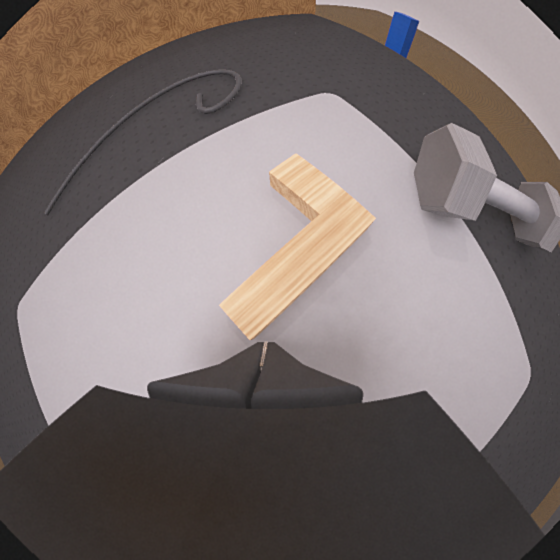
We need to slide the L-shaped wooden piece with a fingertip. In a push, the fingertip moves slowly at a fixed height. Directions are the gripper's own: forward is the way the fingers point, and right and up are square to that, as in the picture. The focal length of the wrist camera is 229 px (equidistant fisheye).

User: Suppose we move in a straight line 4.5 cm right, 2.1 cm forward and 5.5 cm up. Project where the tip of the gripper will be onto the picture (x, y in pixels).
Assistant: [340, 251]

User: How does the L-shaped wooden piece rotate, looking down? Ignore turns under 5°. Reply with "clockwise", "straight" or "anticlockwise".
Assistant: straight
